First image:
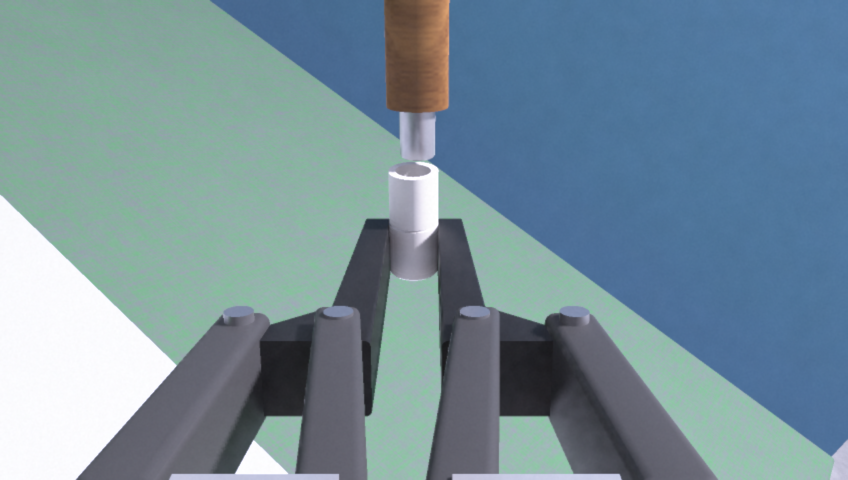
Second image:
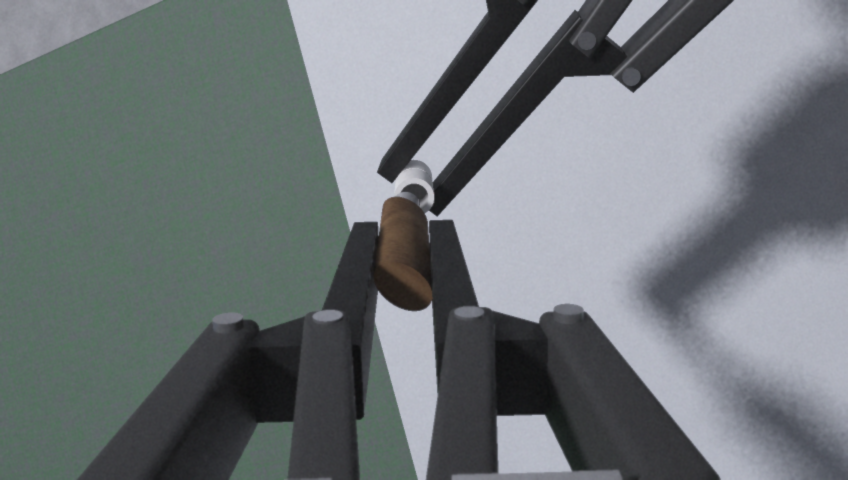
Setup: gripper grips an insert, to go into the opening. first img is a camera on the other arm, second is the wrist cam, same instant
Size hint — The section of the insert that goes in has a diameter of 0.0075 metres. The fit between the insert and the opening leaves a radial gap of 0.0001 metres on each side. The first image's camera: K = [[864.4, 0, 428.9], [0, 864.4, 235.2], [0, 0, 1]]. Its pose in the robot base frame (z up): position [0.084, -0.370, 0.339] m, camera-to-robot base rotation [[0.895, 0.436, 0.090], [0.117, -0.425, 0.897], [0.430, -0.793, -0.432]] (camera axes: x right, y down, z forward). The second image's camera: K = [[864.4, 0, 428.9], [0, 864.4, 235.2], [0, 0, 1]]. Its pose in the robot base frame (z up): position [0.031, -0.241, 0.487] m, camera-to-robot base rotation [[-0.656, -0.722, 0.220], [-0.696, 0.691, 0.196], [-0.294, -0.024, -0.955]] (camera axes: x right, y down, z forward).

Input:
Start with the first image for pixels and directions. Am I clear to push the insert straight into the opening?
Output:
No. Shift the insert 1 mm left and 3 mm towards the camera. Then push it straight in.
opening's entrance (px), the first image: (413, 170)
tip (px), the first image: (417, 155)
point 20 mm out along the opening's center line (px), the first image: (412, 78)
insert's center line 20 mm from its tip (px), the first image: (416, 62)
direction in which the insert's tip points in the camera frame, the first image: [0.00, 0.90, 0.43]
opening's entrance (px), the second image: (414, 197)
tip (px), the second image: (405, 205)
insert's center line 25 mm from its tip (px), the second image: (404, 232)
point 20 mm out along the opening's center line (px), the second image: (414, 217)
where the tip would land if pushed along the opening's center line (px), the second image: (405, 202)
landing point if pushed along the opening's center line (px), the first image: (417, 166)
